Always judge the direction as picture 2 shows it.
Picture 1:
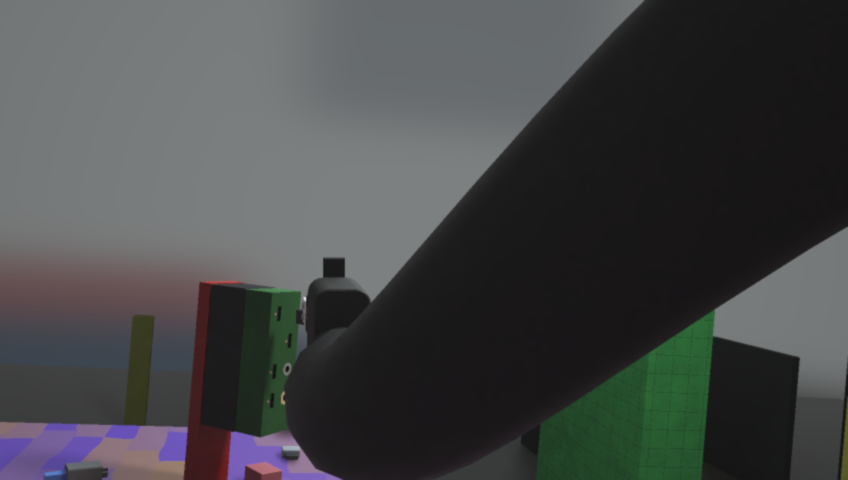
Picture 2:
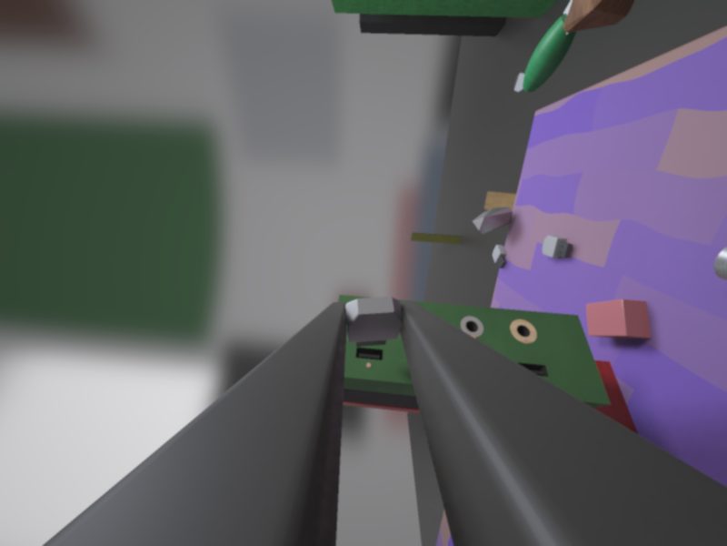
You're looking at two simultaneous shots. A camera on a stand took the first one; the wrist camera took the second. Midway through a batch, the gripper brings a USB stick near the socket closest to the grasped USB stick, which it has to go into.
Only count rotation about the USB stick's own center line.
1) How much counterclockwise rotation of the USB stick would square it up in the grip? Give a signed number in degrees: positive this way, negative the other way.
-4
